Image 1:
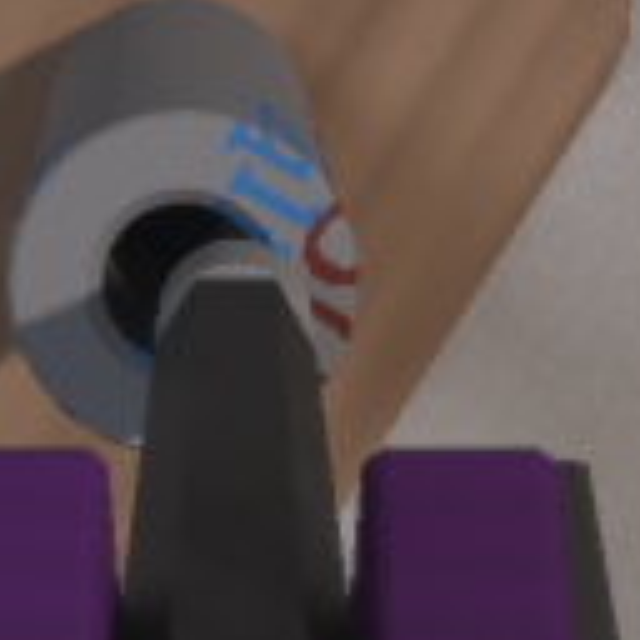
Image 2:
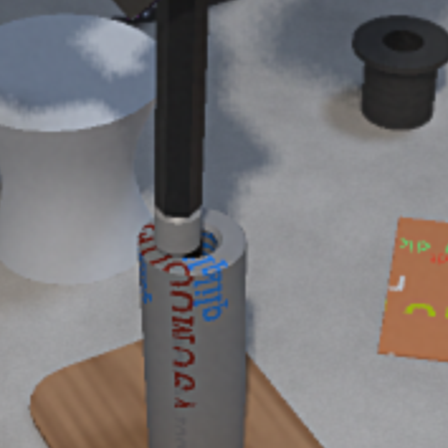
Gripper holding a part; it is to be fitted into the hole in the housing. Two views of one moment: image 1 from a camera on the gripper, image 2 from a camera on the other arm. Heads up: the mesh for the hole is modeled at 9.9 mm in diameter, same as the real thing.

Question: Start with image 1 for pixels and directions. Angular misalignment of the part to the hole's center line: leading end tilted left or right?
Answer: right

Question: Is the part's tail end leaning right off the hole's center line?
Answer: no

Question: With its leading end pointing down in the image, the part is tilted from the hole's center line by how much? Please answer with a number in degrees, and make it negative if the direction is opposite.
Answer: 2

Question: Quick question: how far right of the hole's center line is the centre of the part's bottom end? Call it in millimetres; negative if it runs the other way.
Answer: 3

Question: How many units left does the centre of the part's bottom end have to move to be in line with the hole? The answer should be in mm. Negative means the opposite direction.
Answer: 3

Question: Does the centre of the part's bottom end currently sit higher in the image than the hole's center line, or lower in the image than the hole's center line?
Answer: lower

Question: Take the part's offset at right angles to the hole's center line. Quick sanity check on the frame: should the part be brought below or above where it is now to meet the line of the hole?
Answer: Above
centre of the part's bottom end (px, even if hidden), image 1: (235, 311)
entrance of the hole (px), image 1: (182, 286)
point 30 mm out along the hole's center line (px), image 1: (187, 425)
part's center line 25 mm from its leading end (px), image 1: (235, 411)
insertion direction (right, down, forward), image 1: [-0.03, -0.10, 0.99]
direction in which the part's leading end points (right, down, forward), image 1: [0.00, -0.07, 1.00]
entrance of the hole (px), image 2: (192, 238)
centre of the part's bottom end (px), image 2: (177, 244)
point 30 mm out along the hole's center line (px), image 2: (189, 110)
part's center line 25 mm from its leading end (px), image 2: (179, 137)
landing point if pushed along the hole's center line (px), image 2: (177, 245)
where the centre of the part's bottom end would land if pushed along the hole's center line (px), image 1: (235, 310)
